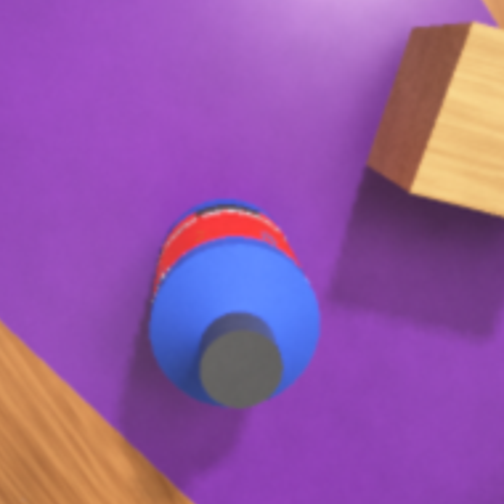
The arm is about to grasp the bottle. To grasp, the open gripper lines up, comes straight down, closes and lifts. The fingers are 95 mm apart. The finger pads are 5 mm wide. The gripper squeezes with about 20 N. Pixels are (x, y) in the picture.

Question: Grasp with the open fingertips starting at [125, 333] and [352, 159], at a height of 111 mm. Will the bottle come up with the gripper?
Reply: No
